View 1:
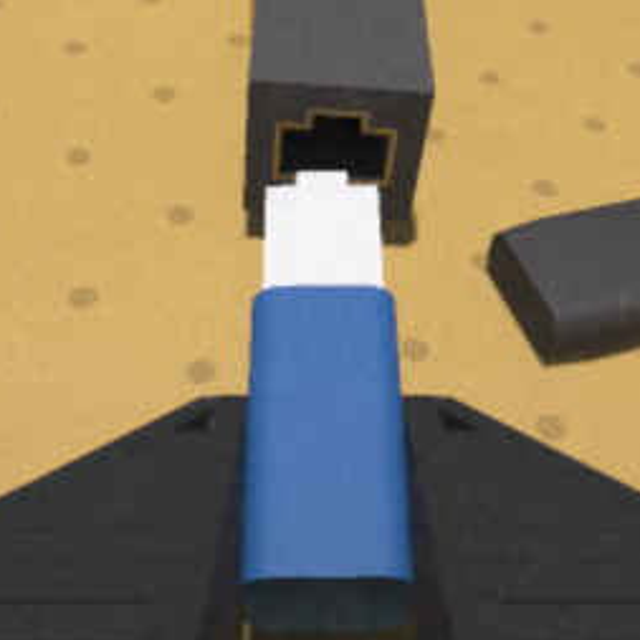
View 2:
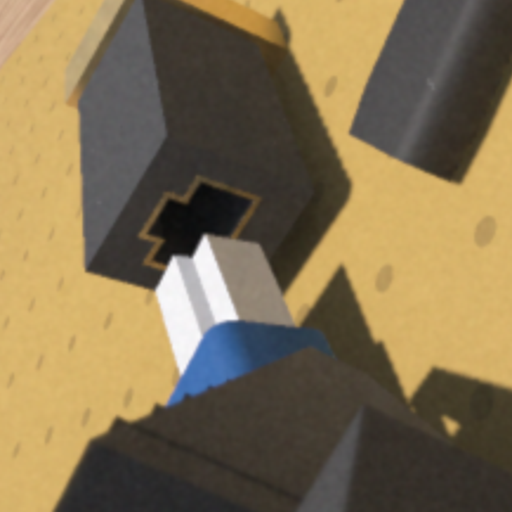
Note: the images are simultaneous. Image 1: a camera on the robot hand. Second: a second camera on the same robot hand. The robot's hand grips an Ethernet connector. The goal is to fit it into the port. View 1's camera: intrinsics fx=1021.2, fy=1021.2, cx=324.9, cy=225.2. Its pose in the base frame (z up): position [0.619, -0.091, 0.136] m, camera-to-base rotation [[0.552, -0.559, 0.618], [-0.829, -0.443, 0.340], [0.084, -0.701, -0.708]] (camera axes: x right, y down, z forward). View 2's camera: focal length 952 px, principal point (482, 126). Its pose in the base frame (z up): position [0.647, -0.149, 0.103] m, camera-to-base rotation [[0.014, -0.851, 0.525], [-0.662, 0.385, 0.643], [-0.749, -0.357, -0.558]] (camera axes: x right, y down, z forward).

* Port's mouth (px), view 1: (333, 155)
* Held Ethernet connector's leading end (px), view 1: (321, 204)
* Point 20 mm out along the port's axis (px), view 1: (334, 289)
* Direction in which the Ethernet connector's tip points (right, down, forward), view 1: [-0.01, -0.78, 0.62]
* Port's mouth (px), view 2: (202, 230)
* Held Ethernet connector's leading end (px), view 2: (210, 278)
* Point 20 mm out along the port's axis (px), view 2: (226, 344)
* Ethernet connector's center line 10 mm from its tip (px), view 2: (233, 338)
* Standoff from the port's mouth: 0.74 cm
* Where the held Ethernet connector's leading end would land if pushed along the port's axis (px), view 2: (202, 240)
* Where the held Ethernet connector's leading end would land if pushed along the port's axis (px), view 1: (322, 159)
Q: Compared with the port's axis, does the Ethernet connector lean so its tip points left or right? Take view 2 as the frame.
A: Left
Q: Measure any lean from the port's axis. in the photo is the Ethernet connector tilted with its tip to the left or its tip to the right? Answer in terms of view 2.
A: left
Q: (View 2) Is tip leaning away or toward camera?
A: toward
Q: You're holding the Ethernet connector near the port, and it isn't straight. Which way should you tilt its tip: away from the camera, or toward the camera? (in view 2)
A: away
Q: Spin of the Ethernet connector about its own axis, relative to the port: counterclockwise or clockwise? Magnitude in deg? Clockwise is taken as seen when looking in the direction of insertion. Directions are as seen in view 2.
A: Counterclockwise, 4.8 degrees
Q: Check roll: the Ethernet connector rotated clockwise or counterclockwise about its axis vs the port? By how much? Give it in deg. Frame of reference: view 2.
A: Counterclockwise, 4.8 degrees
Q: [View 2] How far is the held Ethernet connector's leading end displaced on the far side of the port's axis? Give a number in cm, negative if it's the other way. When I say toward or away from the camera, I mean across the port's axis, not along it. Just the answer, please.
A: 0.14
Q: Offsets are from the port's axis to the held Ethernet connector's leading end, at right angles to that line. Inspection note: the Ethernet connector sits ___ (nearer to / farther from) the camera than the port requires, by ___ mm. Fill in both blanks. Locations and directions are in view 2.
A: Farther from, 1.4 mm
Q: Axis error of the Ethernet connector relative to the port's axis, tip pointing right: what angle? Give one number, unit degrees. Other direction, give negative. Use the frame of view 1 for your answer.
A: -0.7
